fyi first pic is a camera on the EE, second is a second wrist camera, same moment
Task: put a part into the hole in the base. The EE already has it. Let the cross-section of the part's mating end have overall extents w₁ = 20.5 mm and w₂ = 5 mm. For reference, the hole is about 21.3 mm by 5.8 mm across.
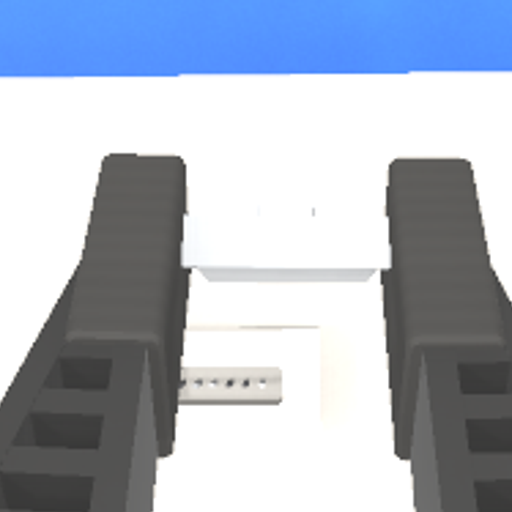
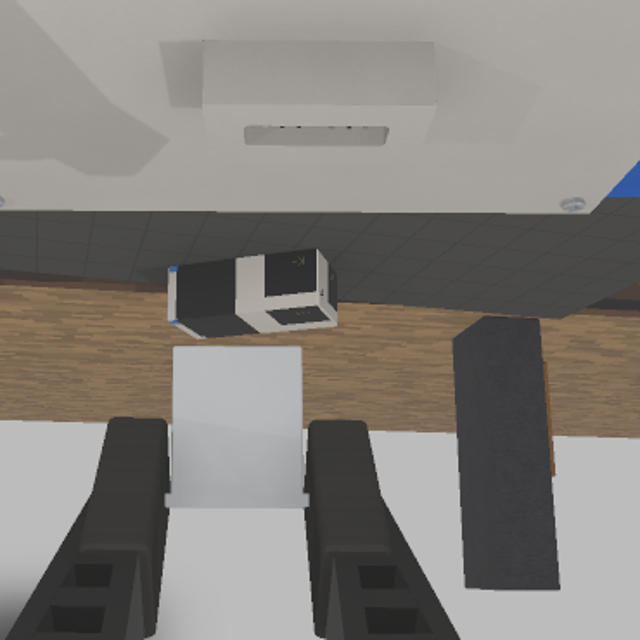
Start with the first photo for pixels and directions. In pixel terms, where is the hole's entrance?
[211, 386]
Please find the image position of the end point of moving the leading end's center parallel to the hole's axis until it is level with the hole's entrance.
[287, 269]
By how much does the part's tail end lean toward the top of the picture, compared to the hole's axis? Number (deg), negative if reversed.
4
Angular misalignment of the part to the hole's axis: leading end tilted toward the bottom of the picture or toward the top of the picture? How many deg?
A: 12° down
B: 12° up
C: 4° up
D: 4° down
D
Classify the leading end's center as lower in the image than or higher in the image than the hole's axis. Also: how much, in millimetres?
higher, 18 mm
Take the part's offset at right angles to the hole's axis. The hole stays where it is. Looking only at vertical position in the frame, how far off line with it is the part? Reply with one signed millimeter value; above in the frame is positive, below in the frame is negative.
+18 mm
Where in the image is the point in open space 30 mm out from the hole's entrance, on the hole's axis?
[196, 403]
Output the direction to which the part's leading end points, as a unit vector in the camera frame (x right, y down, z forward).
[-0.02, 0.24, 0.97]
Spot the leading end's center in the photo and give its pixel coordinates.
[287, 263]
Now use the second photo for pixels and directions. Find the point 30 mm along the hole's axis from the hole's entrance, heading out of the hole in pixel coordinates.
[318, 330]
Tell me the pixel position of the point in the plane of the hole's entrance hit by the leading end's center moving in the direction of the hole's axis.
[239, 188]
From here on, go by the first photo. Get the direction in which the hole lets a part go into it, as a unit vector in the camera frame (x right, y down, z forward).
[-0.03, 0.18, 0.98]
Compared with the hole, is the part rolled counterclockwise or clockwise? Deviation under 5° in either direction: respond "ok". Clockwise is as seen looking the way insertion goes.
ok
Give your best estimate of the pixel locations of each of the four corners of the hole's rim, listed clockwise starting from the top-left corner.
[140, 367], [282, 366], [282, 404], [141, 405]
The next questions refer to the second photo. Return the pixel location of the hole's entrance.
[315, 136]
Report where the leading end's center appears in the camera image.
[237, 348]
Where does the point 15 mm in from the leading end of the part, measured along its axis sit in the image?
[237, 441]
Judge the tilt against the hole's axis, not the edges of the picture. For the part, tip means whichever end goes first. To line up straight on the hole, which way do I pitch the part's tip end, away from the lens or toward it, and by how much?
Away from the lens, 4°
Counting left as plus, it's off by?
12 mm
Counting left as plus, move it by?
-12 mm
